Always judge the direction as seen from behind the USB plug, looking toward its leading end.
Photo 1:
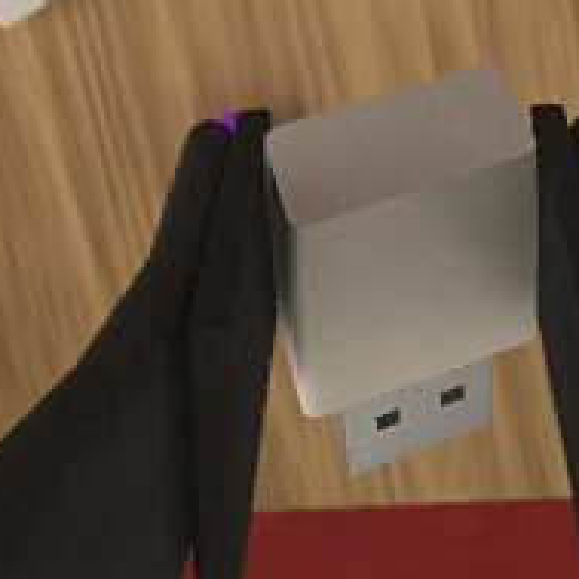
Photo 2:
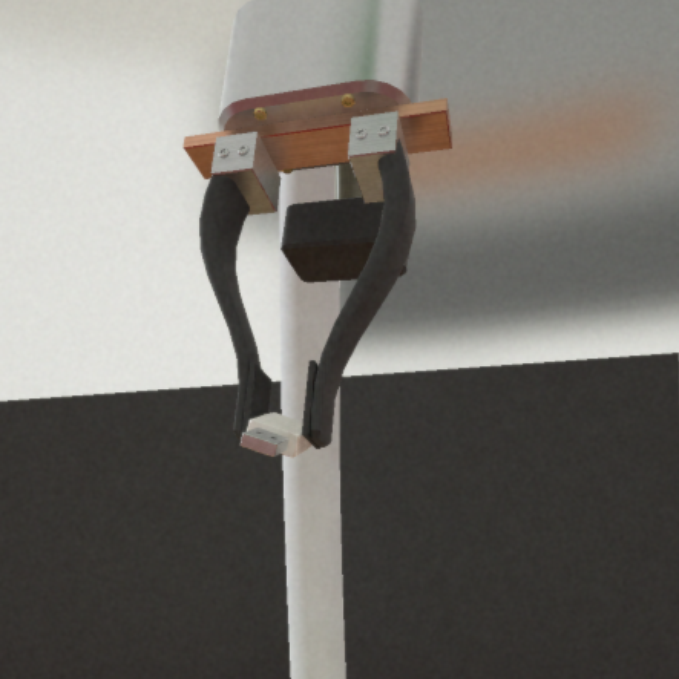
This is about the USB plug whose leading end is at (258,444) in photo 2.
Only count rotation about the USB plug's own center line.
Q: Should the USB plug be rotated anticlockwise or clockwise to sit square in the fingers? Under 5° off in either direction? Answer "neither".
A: Clockwise
